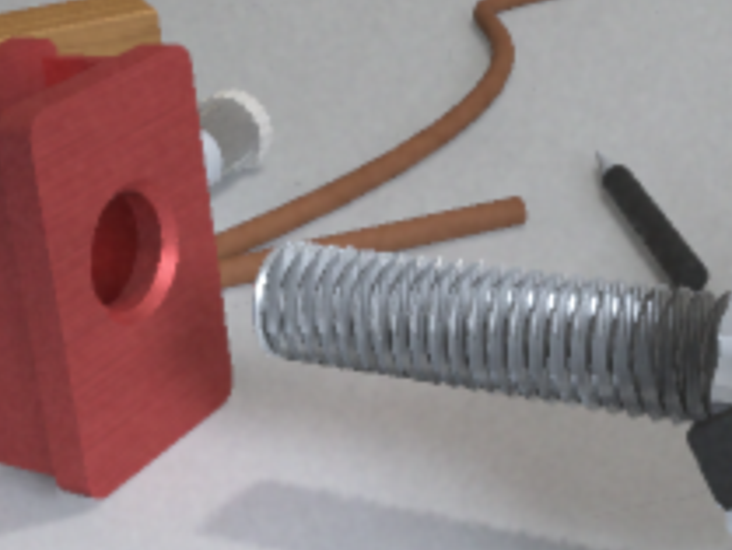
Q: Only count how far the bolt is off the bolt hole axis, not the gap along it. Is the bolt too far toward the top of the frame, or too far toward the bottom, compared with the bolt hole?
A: Too far toward the bottom
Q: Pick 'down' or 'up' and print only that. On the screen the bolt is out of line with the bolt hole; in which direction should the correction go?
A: up
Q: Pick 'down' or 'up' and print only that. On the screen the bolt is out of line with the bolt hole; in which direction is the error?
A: down
